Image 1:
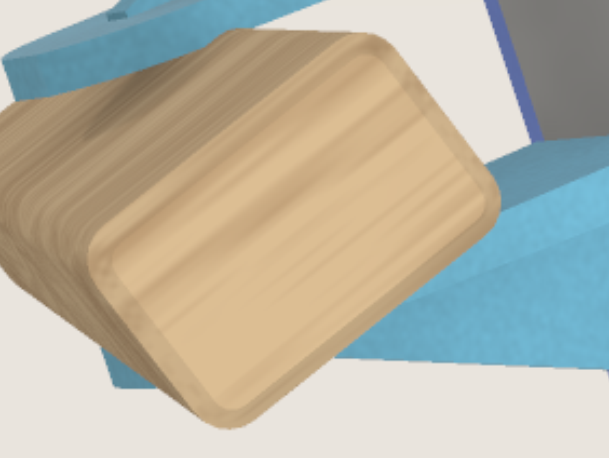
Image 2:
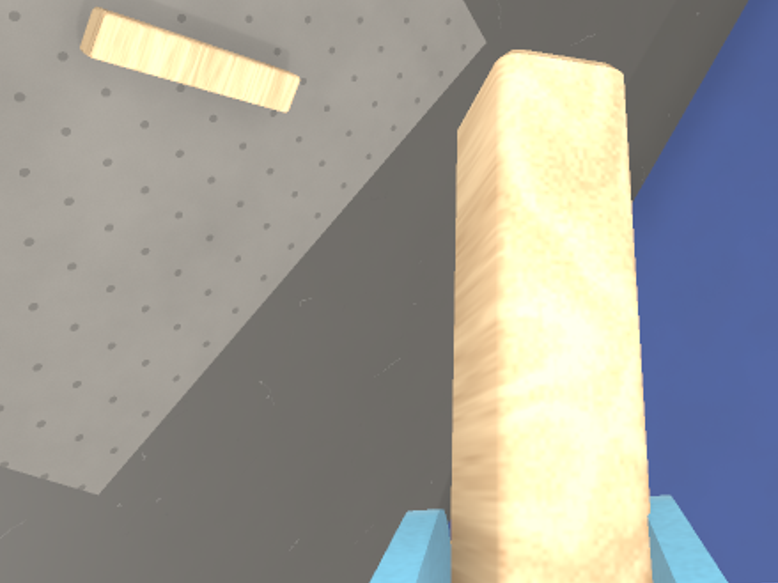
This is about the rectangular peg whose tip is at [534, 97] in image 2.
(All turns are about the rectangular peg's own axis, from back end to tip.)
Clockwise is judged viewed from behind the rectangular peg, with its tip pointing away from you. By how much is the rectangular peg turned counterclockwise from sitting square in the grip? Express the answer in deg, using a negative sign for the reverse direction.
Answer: -19
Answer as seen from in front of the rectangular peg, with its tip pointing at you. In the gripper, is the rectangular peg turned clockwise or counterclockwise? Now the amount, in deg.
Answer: Counterclockwise, 19°
